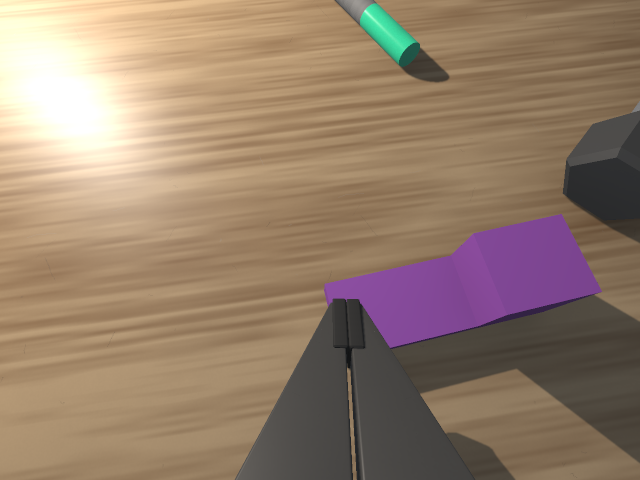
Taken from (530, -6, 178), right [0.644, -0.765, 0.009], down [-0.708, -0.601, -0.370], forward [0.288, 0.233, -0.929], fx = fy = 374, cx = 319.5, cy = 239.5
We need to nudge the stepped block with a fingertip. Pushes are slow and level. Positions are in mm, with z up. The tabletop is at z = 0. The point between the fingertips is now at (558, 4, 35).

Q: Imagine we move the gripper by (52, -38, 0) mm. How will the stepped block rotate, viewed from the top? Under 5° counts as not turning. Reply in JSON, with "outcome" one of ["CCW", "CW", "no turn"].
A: {"outcome": "no turn"}

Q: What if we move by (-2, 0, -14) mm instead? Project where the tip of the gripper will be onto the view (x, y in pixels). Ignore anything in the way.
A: (339, 320)

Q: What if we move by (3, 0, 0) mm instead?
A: (349, 303)
